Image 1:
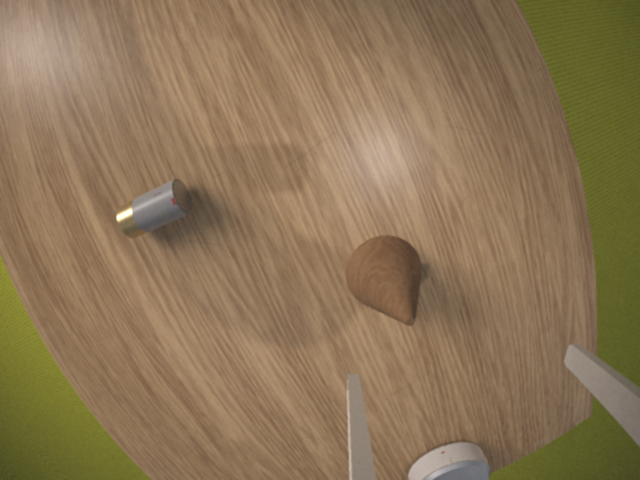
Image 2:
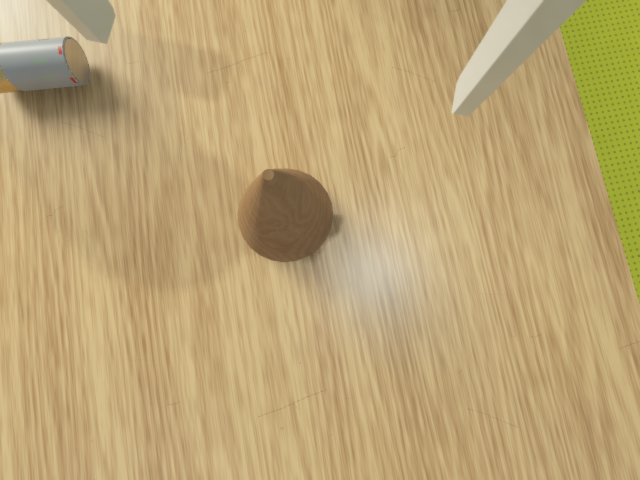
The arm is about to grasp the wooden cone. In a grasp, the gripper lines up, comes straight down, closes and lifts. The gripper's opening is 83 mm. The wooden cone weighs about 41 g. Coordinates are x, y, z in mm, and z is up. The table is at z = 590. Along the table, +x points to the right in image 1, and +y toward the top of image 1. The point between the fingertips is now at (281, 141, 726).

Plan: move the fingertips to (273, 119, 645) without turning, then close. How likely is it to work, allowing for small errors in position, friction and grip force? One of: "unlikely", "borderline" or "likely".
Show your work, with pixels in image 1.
Open fingertips: (328, 325) and (466, 317)
Their height above the table: 55 mm
Way in: clear.
The fingers overlap it by 8 mm from their tips.
They meet a corner or a slope.
That's too steep for friction to hold.
Answer: unlikely

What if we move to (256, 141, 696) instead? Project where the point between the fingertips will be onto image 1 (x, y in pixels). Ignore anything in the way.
(390, 333)

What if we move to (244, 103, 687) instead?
(355, 392)

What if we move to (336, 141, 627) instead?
(488, 274)

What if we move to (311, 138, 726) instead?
(540, 367)

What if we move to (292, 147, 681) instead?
(460, 301)

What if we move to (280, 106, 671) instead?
(420, 365)

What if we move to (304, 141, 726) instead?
(528, 362)
